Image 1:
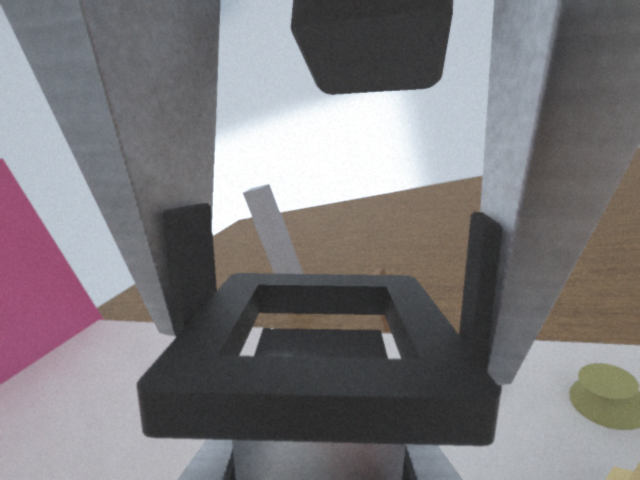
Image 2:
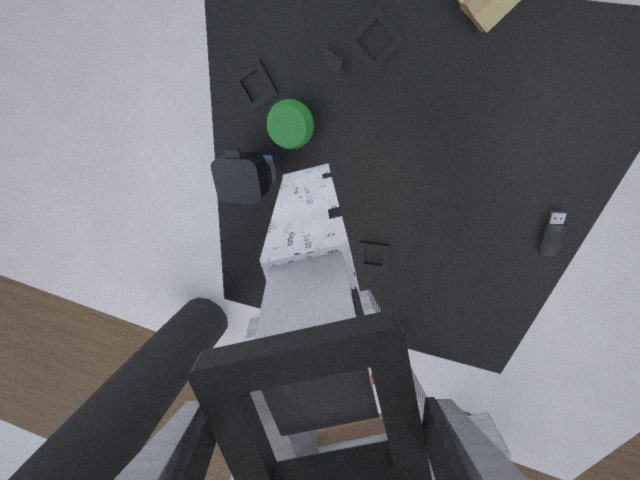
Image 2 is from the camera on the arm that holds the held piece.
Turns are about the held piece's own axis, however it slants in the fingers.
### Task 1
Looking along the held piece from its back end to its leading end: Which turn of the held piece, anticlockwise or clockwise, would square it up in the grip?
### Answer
Clockwise
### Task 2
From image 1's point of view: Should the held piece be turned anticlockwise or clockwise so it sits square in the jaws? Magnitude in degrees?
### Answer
13 degrees clockwise
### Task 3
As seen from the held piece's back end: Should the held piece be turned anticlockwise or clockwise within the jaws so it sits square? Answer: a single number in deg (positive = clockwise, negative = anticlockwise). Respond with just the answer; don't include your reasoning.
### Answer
+13
